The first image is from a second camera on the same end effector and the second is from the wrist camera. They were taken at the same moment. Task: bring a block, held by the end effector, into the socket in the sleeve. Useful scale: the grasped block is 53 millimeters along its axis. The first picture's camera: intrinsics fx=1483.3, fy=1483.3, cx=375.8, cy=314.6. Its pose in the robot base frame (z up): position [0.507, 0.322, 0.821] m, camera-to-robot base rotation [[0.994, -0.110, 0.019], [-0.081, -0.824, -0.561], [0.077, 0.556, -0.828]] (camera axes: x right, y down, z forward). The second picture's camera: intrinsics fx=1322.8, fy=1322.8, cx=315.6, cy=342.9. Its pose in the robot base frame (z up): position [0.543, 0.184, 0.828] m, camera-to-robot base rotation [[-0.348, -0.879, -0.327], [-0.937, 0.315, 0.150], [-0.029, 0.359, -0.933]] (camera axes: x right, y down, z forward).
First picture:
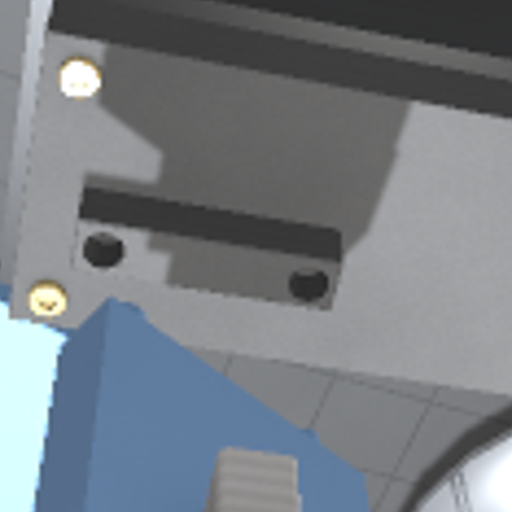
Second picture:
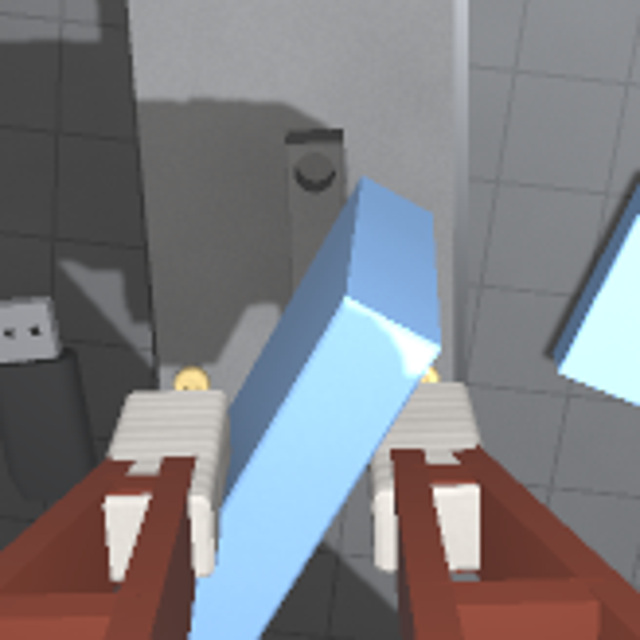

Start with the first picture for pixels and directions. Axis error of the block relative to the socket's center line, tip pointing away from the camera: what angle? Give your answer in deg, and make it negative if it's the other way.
2
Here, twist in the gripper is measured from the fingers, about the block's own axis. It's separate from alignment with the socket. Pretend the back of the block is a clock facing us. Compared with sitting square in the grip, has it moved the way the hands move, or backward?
It has moved the way the hands move, 31°.
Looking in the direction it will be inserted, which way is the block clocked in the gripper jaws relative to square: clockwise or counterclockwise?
Clockwise
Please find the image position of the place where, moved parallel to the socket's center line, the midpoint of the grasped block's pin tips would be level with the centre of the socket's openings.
[219, 274]
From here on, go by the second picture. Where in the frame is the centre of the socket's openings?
[318, 269]
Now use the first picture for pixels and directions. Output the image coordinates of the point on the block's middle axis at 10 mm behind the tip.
[217, 425]
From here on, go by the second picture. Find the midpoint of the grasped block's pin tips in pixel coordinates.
[318, 315]
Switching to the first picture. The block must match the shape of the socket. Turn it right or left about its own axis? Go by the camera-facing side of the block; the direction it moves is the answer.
Left
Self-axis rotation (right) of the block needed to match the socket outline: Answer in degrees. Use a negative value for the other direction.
-31
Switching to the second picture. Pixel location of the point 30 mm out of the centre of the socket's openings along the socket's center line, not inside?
[311, 341]
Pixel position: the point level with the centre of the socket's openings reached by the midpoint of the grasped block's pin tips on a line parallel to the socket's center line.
[323, 257]
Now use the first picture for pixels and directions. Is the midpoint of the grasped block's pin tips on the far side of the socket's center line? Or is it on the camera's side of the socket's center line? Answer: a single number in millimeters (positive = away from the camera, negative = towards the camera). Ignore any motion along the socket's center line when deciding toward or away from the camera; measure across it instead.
1.1
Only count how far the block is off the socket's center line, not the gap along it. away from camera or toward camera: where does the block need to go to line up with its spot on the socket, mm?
toward camera, 1.1 mm
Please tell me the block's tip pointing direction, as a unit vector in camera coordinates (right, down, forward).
[-0.09, -0.53, 0.84]
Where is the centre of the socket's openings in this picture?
[207, 267]
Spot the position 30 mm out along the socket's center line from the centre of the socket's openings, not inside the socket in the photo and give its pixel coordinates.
[203, 392]
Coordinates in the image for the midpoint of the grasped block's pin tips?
[217, 380]
